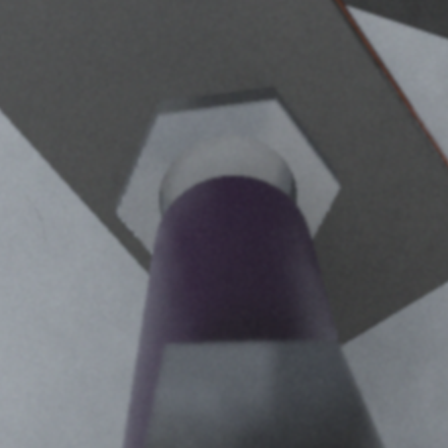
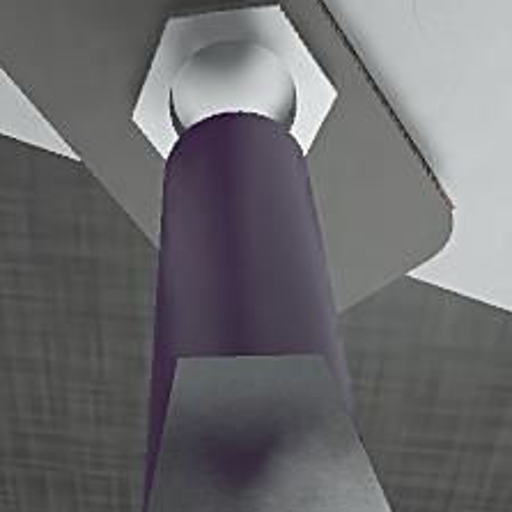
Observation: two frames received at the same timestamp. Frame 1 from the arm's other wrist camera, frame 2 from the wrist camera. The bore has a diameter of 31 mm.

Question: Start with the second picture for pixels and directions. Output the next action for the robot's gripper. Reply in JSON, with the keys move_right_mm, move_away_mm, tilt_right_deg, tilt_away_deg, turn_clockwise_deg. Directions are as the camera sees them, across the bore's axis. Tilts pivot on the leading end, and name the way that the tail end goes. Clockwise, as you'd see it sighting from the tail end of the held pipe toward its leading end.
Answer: {"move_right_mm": -0.4, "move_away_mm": -5.1, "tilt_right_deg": -2, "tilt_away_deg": -8, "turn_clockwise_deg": 0}
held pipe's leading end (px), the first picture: [232, 251]
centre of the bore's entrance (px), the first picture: [228, 200]
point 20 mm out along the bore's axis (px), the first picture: [232, 243]
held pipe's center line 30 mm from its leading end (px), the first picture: [236, 316]
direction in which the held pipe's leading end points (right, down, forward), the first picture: [0.02, -0.42, 0.91]
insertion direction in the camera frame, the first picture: [-0.01, -0.54, 0.84]
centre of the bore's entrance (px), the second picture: [233, 106]
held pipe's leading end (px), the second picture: [235, 177]
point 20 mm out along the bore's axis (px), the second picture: [233, 133]
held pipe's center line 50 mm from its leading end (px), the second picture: [245, 328]
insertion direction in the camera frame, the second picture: [0.03, -0.54, 0.84]
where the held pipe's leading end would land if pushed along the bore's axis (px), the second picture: [234, 127]
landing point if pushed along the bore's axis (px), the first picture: [226, 179]
